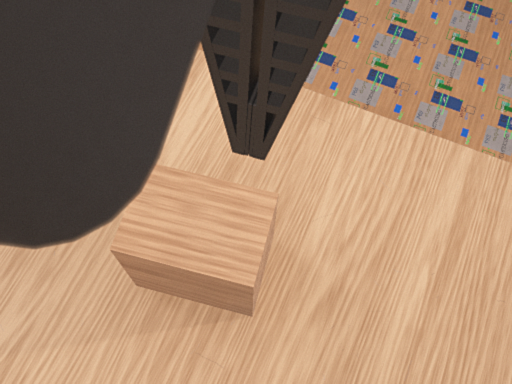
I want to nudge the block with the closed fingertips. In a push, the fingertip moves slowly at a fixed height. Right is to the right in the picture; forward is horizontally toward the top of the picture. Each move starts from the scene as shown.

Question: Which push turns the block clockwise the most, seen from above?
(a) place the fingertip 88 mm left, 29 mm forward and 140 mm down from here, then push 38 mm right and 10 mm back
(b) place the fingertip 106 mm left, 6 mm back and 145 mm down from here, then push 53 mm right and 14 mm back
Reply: (a)
